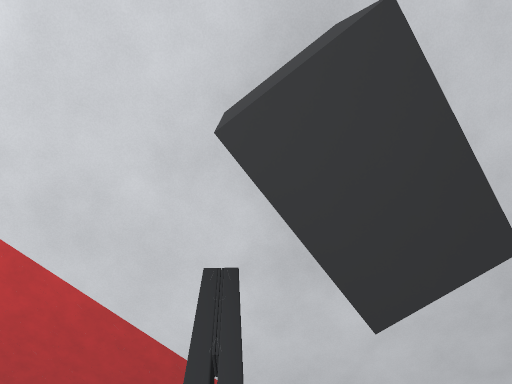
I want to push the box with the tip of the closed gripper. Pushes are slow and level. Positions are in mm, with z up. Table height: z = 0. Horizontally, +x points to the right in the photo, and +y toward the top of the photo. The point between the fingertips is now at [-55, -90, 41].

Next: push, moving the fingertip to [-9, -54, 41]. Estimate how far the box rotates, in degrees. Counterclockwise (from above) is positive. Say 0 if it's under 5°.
0

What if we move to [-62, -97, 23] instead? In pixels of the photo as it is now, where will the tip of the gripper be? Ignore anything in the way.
[211, 269]

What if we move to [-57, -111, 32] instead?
[222, 303]
